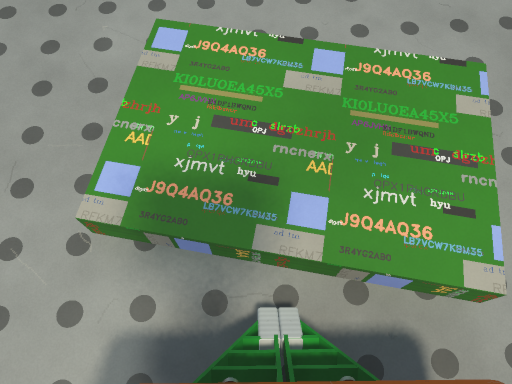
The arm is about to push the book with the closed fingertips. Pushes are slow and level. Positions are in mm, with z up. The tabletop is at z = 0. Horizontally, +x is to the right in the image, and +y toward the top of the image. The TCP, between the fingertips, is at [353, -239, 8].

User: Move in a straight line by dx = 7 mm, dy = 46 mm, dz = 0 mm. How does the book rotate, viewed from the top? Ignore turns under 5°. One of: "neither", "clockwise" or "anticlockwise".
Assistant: neither

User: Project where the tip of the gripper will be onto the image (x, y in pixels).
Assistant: [289, 214]

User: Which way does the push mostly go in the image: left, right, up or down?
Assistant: up

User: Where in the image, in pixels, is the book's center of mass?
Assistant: [299, 144]

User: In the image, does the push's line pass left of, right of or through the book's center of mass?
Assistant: Through it

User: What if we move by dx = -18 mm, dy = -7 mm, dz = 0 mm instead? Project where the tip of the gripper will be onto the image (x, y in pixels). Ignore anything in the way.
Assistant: [235, 332]

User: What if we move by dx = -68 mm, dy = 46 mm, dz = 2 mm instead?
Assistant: [130, 212]

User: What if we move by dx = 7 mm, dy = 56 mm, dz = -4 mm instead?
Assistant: [289, 198]
